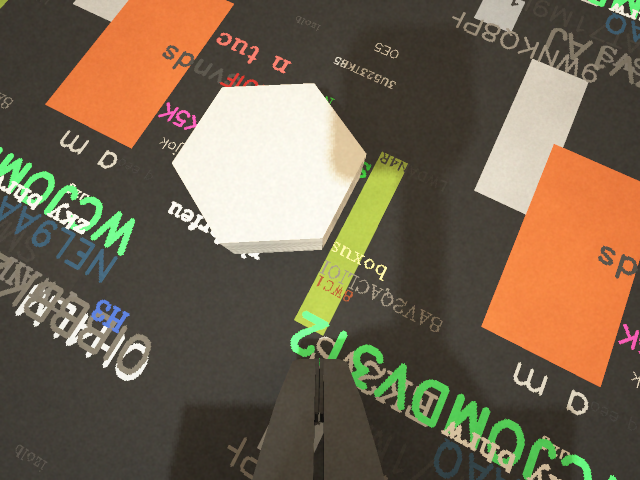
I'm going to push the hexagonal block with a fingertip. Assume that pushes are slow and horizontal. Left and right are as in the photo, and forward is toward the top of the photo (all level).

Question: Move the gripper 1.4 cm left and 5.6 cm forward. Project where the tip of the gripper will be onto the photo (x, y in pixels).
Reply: (275, 182)

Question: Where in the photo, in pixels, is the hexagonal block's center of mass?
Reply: (273, 170)

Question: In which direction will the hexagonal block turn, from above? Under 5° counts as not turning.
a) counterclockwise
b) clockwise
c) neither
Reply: c
